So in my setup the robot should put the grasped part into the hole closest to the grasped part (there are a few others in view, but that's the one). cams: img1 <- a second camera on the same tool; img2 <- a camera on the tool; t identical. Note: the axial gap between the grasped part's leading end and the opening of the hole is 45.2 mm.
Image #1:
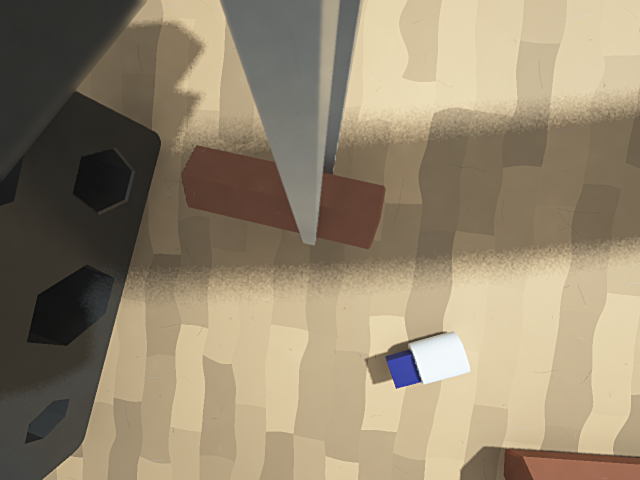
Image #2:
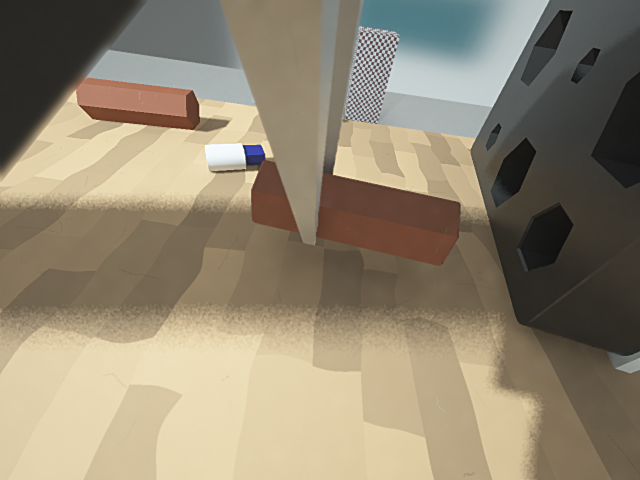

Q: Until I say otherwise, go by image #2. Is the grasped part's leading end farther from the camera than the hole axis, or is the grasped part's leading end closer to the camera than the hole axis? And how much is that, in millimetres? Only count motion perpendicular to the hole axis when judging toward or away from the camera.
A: Closer, 12.9 mm
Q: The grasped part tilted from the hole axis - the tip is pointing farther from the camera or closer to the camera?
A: Farther
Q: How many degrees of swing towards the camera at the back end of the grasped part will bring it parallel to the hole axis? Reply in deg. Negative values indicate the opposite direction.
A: -4
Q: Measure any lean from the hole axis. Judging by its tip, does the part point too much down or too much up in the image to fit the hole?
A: up
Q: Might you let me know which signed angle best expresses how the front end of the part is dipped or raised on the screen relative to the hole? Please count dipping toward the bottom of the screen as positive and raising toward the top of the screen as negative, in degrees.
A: -3°
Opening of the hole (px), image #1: (107, 181)
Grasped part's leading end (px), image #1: (199, 178)
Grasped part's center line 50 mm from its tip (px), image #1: (298, 200)
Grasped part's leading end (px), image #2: (445, 233)
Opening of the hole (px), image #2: (541, 238)
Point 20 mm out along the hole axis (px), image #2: (497, 226)
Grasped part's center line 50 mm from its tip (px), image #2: (338, 209)
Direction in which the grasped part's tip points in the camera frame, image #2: [0.97, 0.23, -0.07]
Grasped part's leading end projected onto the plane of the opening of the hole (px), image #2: (551, 262)
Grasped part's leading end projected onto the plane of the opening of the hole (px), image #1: (116, 150)
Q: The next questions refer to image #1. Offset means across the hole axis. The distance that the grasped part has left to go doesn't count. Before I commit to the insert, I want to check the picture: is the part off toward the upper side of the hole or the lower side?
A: It's off toward the upper side in the picture.
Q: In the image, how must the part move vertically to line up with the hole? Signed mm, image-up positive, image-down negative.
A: -15.9 mm
